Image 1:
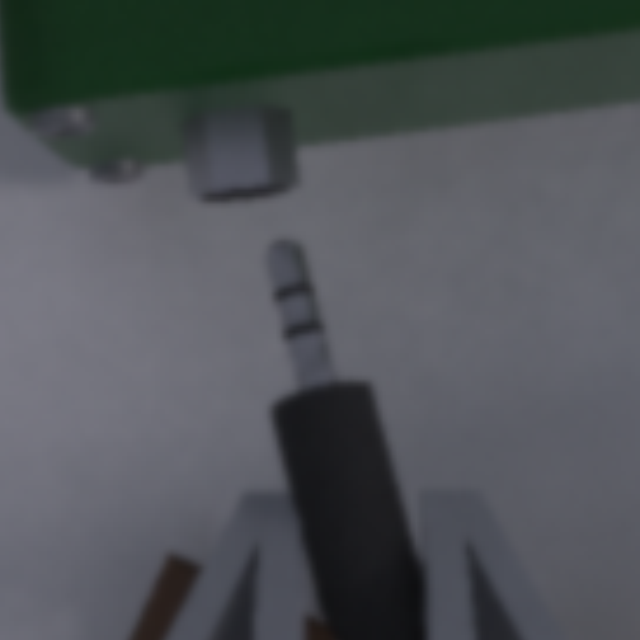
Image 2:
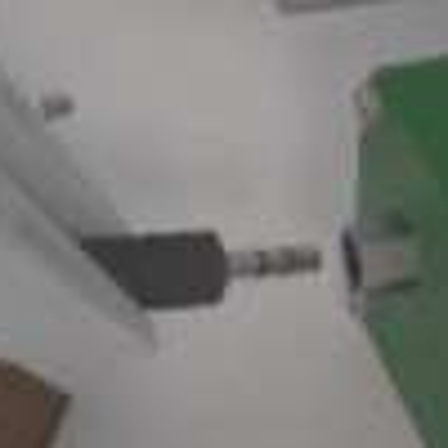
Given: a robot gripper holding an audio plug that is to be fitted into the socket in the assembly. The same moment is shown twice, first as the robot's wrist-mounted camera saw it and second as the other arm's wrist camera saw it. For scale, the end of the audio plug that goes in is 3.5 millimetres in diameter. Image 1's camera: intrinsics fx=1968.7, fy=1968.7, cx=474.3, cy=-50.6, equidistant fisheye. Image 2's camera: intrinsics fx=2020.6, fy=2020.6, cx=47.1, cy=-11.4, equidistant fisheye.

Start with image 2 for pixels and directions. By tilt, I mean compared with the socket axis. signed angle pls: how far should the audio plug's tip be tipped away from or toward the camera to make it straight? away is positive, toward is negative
-15°

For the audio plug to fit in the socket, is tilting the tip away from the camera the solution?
No

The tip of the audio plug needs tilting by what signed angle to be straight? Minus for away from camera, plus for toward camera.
+15°

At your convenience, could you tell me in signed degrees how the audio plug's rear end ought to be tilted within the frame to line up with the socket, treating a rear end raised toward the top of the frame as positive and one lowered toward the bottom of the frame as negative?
-6°

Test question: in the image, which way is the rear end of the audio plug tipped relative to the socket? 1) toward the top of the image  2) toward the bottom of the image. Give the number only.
1

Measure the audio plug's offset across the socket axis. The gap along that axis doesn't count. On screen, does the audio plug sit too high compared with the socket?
Yes

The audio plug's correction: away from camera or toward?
Away from the camera.
